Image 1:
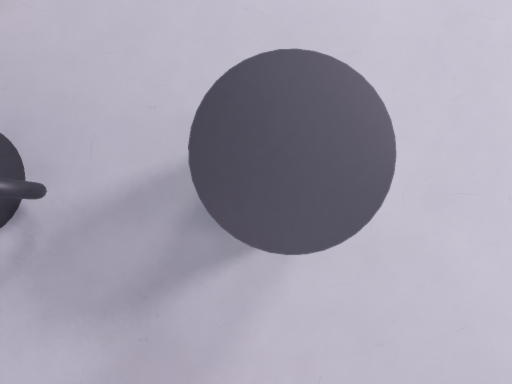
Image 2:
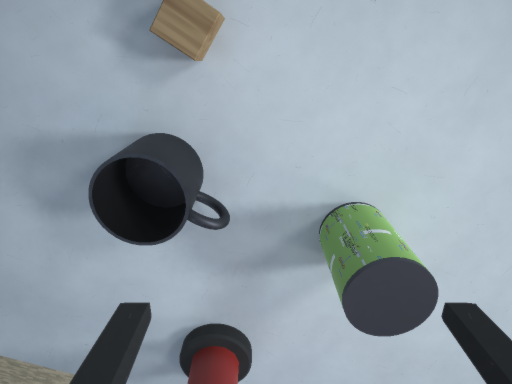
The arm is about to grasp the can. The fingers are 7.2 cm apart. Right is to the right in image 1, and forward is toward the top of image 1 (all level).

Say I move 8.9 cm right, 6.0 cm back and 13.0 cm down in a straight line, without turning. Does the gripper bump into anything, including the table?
No
